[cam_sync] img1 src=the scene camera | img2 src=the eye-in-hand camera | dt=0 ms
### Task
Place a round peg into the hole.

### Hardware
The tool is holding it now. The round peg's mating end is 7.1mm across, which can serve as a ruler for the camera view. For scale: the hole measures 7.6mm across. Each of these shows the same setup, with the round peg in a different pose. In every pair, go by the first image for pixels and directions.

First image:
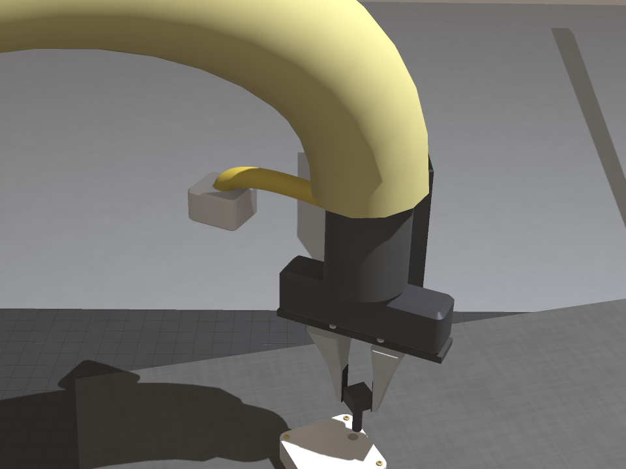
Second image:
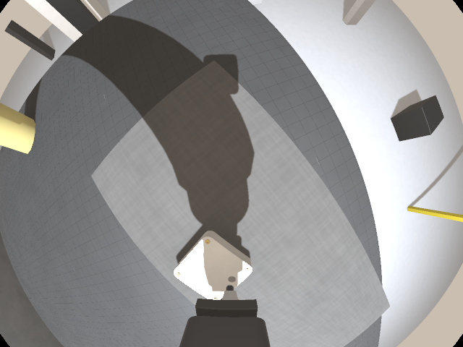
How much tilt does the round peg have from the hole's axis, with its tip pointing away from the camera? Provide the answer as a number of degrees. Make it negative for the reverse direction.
0

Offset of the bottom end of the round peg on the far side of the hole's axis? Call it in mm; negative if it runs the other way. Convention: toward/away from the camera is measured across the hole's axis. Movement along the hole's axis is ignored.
-2.8

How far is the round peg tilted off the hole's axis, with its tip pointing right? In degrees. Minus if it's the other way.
0

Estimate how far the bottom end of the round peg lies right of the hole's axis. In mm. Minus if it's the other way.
2.5

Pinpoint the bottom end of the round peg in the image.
(356,428)

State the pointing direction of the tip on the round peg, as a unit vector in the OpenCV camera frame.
[-0.02, 0.86, 0.50]

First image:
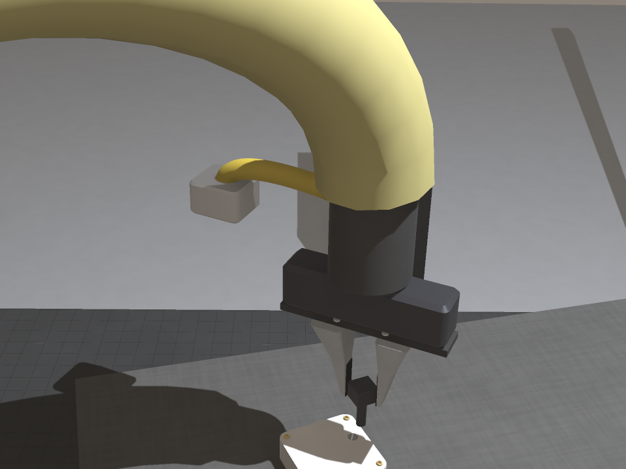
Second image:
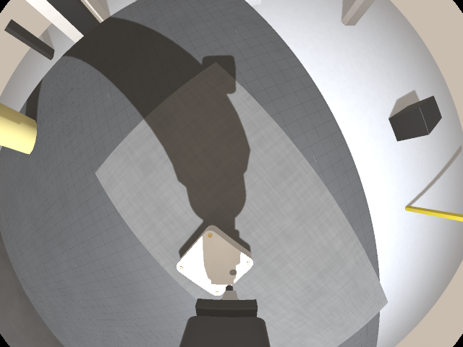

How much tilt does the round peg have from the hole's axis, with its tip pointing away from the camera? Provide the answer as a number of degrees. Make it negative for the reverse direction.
-1

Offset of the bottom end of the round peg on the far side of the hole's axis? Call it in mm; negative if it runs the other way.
-5.9

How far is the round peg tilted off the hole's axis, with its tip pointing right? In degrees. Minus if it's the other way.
0

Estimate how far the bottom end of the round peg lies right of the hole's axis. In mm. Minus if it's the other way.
5.2

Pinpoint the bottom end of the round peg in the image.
(360,423)

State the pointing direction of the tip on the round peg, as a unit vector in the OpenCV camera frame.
[-0.02, 0.87, 0.49]

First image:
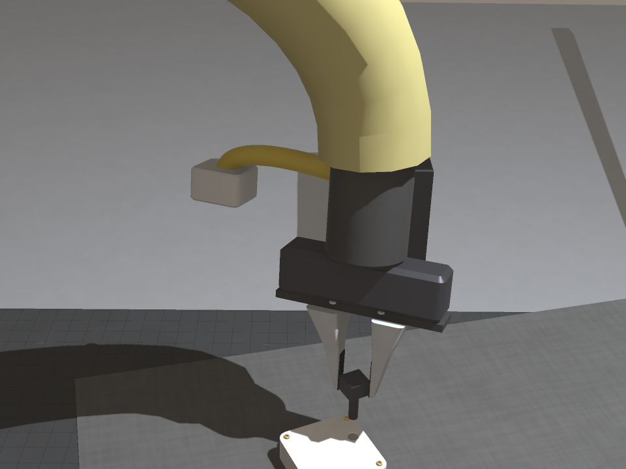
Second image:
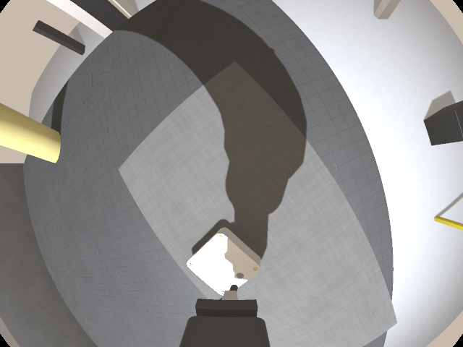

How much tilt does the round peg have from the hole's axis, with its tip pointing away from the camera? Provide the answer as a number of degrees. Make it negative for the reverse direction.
0

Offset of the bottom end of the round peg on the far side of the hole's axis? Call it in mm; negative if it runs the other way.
-2.2

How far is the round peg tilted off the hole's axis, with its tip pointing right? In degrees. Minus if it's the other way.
0

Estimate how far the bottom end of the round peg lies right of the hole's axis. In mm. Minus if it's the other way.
-0.7

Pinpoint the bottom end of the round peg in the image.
(353,416)

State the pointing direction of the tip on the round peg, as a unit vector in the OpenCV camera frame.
[-0.02, 0.86, 0.50]

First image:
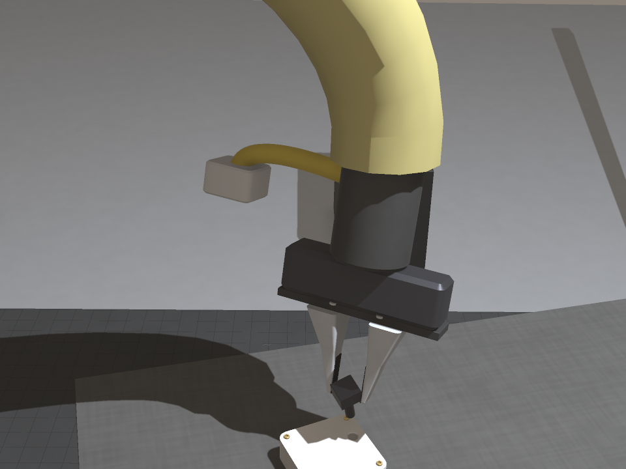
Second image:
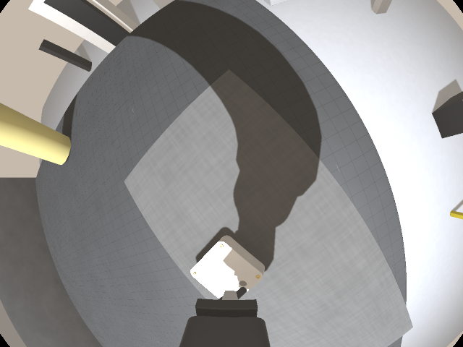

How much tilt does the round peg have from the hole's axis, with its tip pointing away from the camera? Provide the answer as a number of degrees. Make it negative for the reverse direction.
17

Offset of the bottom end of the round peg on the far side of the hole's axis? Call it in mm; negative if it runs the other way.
5.3

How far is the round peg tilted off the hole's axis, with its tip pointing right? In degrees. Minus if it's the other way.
7

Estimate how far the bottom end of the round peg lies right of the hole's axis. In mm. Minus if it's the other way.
-2.7

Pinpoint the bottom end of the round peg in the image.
(350,414)

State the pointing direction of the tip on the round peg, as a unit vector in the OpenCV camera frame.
[0.13, 0.68, 0.73]

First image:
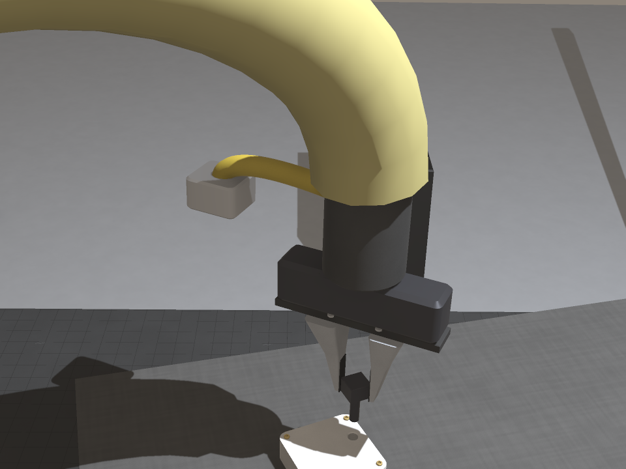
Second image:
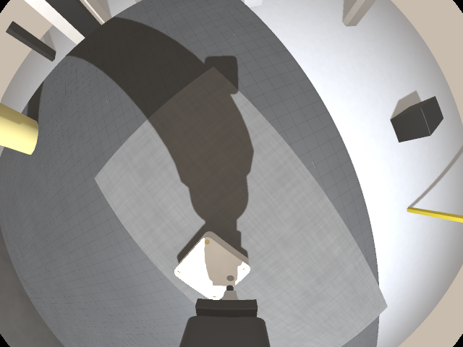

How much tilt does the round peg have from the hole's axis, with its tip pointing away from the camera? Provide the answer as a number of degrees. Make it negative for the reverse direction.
0

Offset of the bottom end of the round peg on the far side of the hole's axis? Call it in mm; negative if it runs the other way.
-0.2

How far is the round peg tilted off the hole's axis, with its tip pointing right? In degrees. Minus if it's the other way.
0

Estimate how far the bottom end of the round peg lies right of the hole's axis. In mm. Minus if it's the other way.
0.1

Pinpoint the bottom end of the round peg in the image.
(354,418)

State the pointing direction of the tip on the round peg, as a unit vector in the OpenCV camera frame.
[-0.02, 0.86, 0.50]

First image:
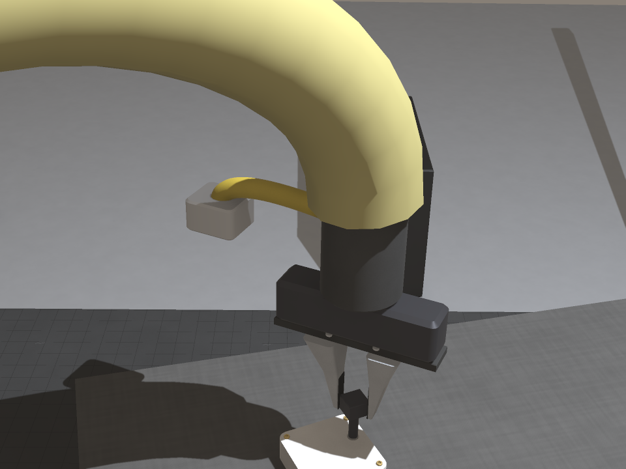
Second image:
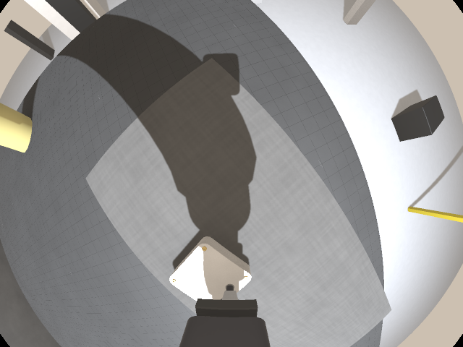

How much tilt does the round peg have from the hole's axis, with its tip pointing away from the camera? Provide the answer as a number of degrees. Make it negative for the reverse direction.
0

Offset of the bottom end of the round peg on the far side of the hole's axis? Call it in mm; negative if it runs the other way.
0.0

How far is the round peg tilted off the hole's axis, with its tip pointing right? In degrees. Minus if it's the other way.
0

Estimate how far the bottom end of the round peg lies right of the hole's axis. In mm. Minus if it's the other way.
0.0

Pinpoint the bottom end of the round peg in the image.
(353,435)

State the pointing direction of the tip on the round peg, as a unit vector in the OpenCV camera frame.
[-0.02, 0.86, 0.50]
